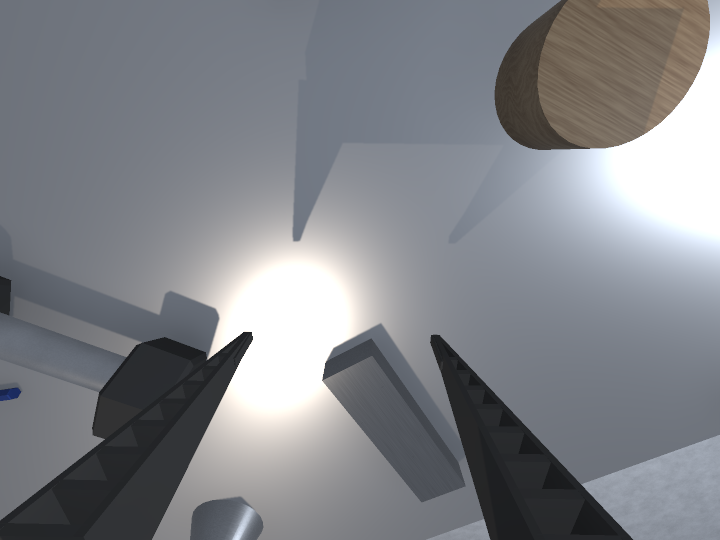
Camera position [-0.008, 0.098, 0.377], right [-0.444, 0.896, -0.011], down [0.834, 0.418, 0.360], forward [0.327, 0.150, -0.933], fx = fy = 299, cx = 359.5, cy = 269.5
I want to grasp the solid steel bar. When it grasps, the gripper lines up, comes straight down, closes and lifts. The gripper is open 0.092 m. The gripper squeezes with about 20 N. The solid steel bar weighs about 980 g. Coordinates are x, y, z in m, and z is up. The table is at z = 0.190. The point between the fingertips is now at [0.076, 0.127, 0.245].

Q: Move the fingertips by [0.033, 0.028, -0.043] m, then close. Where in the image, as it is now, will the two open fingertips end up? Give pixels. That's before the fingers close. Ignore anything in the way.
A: [296, 352] and [428, 354]

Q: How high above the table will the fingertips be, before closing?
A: 0.013 m

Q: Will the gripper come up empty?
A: Yes

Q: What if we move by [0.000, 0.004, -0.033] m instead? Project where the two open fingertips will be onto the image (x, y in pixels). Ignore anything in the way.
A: [277, 308] and [425, 310]

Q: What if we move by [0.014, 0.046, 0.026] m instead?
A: [315, 426] and [509, 429]

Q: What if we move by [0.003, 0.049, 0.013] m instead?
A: [333, 392] and [515, 395]

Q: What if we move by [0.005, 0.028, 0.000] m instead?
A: [298, 363] and [469, 366]
